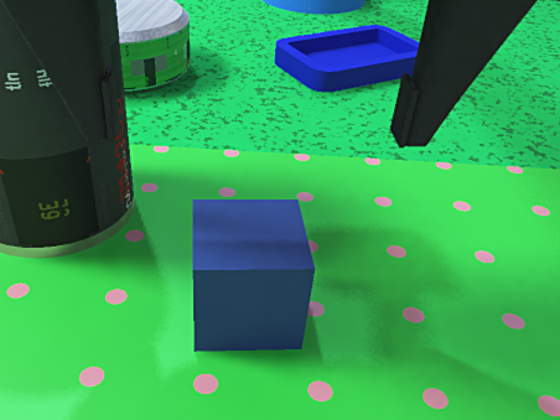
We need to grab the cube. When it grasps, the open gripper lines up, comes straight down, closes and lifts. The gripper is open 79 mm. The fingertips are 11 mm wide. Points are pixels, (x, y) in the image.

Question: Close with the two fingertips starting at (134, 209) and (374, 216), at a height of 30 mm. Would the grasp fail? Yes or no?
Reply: No
